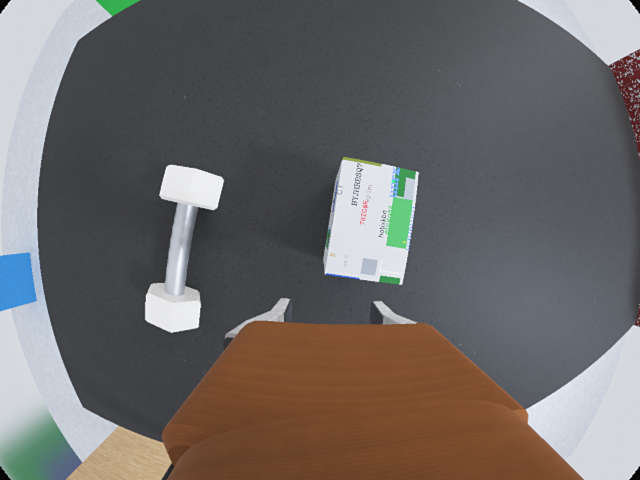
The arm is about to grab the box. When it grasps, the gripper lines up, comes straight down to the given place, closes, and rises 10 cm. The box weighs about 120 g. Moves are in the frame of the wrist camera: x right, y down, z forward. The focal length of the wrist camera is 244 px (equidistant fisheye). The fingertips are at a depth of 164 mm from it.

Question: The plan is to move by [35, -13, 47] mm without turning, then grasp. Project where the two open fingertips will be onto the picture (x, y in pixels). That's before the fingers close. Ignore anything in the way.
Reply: [337, 280] and [397, 281]

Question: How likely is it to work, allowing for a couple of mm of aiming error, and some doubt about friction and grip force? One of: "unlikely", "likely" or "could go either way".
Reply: unlikely
